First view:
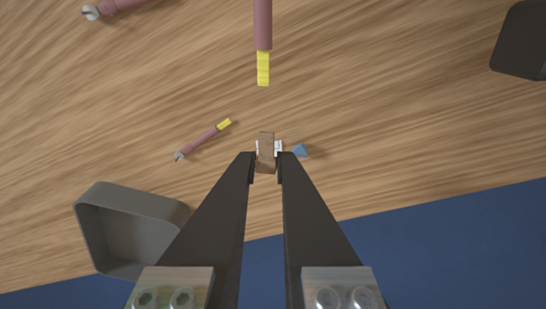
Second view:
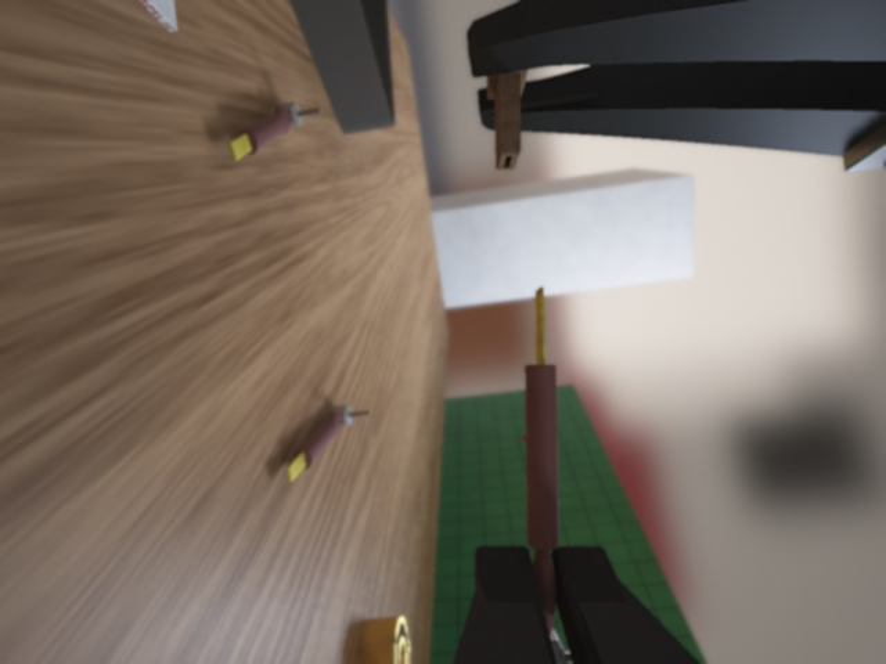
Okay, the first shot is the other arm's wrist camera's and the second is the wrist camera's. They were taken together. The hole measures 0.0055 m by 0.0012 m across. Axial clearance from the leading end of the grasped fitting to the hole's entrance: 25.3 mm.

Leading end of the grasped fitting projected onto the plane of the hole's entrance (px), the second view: (538, 161)
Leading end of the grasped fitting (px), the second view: (539, 289)
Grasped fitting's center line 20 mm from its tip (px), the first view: (263, 35)
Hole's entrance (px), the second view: (507, 162)
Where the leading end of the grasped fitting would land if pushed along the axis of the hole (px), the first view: (264, 137)
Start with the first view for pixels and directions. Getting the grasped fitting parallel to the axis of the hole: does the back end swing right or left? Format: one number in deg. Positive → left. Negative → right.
0.0
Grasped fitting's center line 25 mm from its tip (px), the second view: (541, 419)
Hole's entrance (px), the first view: (266, 132)
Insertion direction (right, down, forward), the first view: [-0.01, 0.87, 0.49]
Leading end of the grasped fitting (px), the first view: (263, 85)
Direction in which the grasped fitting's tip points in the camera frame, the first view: [-0.01, 0.87, 0.49]
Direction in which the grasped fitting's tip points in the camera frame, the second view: [0.00, -1.00, 0.08]
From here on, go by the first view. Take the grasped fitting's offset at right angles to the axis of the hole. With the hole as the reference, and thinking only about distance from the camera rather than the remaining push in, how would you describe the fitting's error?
Closer to the camera than the target
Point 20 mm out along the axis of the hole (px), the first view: (266, 94)
